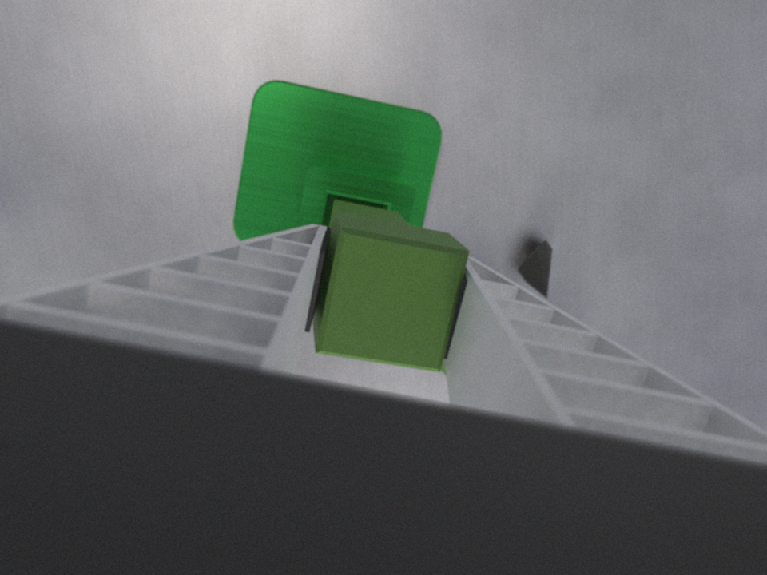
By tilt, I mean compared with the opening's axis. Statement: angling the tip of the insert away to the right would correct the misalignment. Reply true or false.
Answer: true
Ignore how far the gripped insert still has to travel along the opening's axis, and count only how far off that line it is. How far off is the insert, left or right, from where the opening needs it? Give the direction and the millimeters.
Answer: 1.8 mm right
